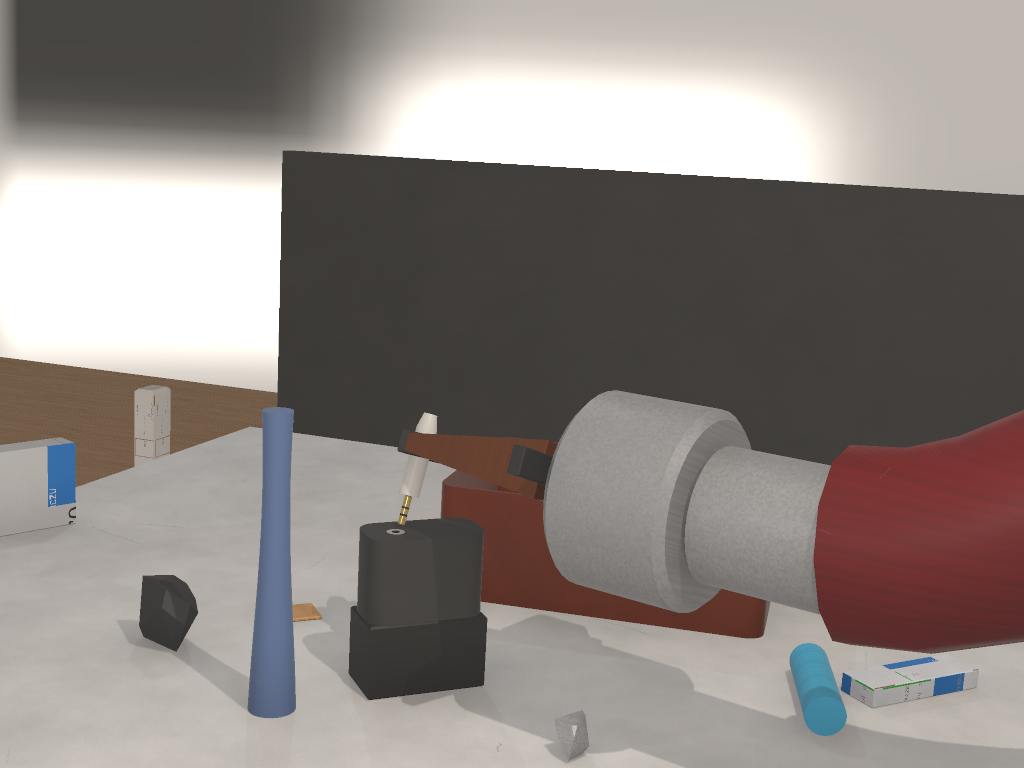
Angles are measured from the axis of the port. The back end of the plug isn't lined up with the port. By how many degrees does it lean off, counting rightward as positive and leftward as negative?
+13.0°
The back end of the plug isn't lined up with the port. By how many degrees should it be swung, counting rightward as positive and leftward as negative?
-13.0°
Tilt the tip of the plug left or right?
Right
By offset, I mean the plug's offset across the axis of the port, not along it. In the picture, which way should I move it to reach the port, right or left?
left
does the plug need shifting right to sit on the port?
no
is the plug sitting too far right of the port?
yes
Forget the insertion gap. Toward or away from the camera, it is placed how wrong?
Too far away from the camera
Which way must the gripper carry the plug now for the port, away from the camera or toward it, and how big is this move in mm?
Toward the camera, 4 mm.
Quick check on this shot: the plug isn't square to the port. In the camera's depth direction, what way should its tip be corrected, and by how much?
Away from the camera, 15.8°
